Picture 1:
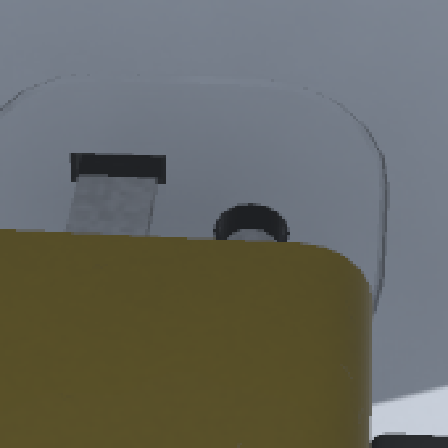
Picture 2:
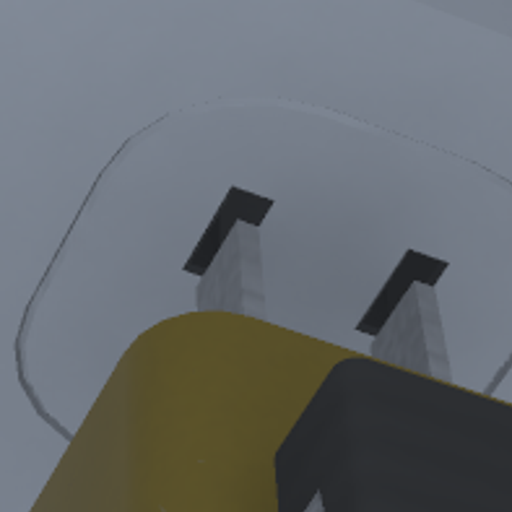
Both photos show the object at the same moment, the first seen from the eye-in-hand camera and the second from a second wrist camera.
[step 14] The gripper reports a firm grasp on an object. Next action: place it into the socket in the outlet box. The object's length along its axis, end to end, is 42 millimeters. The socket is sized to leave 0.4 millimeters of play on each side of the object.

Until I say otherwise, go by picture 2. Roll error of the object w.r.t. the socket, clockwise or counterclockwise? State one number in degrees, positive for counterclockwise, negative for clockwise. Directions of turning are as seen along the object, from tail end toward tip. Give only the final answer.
-0.4
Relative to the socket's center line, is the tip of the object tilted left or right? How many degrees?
left, 1.4°
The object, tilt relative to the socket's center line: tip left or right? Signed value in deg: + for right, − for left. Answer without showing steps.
-1.4
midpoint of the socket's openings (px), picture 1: (181, 230)
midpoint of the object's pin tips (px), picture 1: (181, 244)
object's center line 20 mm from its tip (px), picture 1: (152, 426)
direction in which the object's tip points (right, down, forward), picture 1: [0.02, -0.46, 0.89]
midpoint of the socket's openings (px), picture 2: (281, 319)
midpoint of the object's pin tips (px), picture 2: (280, 336)
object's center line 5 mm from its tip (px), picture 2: (285, 392)
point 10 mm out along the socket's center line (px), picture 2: (288, 432)
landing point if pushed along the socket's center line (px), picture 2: (279, 319)
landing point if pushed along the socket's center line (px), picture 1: (183, 231)
